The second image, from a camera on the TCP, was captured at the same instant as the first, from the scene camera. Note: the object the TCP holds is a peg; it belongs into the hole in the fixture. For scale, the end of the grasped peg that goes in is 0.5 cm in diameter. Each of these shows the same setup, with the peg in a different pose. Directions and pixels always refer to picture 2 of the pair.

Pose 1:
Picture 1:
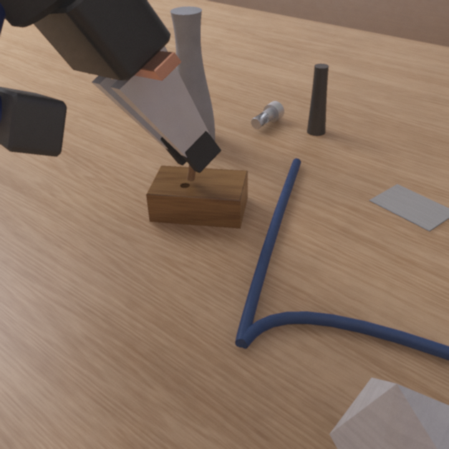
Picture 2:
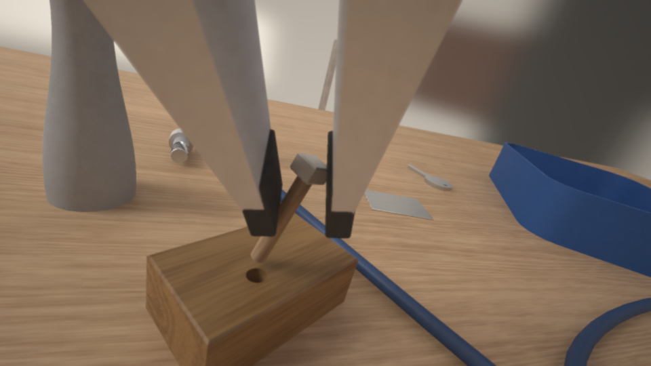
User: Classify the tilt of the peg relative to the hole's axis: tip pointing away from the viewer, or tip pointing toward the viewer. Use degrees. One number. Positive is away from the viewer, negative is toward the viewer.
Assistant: 0
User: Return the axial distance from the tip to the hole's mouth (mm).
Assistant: 3 mm

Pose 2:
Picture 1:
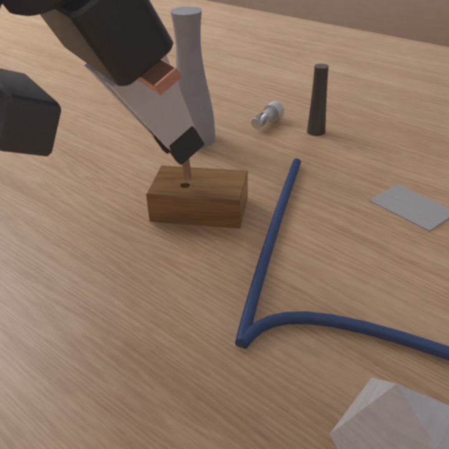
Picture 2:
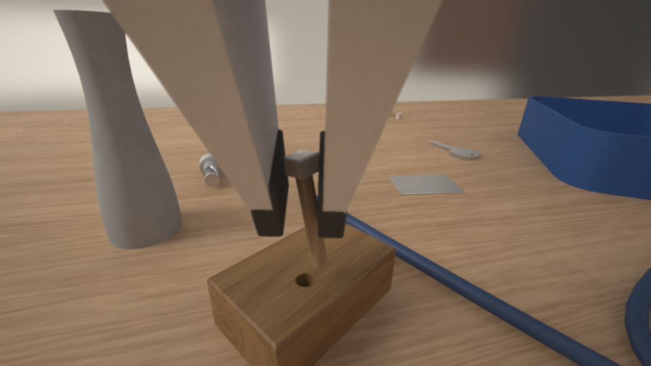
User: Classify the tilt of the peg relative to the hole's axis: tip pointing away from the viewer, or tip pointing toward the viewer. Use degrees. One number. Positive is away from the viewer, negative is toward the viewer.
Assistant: -2
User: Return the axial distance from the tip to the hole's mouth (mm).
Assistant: 7 mm

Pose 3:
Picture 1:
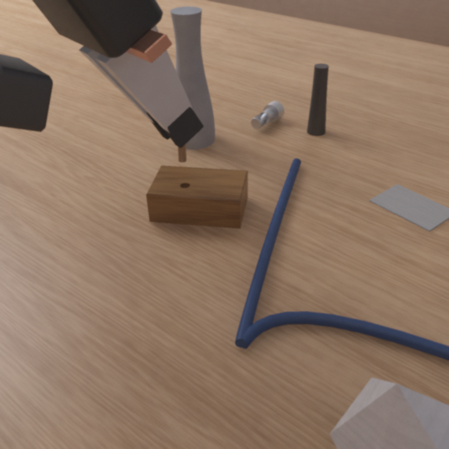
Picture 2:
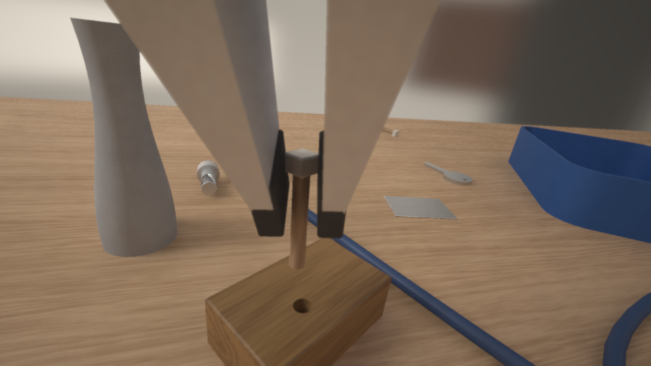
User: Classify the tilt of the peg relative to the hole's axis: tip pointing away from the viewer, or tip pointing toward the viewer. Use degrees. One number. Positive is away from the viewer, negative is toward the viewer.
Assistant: -3
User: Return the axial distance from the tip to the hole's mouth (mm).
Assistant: 16 mm

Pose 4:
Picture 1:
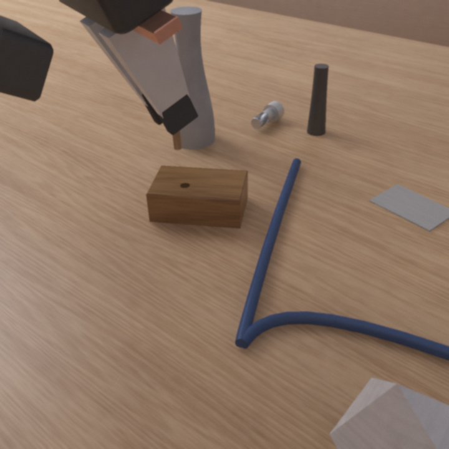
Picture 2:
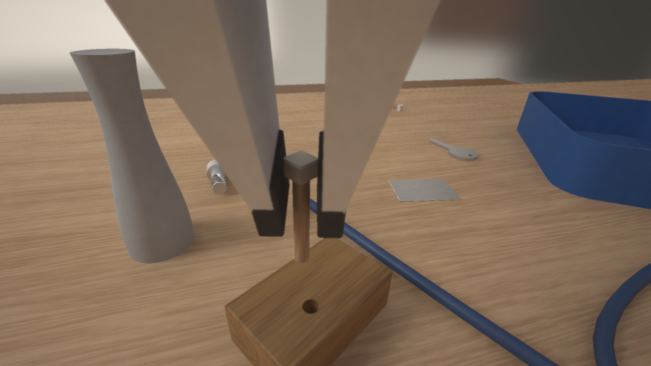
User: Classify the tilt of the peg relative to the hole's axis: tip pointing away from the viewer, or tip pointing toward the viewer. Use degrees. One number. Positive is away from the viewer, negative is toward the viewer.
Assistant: 2
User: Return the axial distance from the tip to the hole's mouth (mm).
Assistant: 25 mm

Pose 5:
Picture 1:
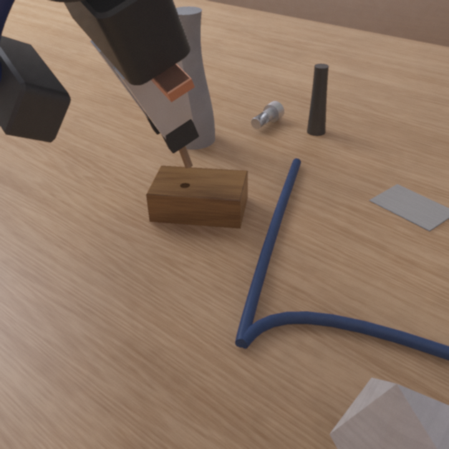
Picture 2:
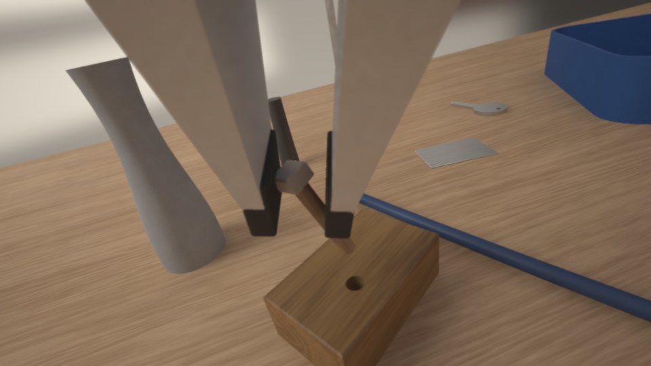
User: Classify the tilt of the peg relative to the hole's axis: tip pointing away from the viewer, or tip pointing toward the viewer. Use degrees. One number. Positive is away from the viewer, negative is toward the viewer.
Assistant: 7
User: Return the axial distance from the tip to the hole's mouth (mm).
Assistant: 12 mm

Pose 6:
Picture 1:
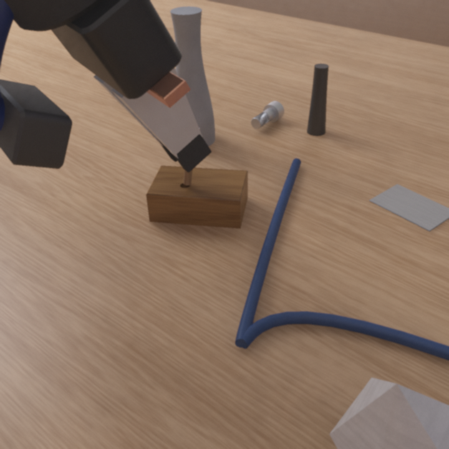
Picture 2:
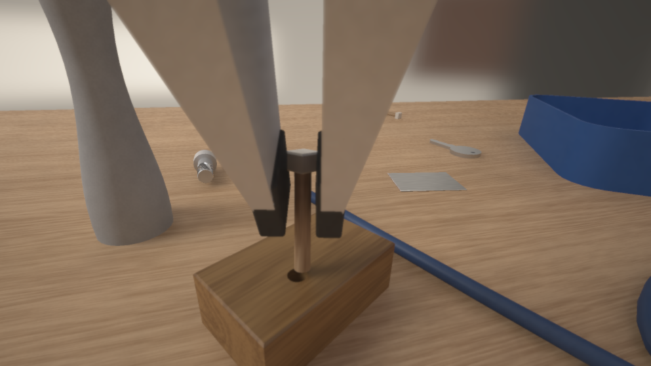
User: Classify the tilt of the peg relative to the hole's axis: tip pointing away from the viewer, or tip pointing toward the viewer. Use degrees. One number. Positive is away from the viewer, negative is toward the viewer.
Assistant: -10
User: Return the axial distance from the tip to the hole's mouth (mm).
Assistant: 2 mm
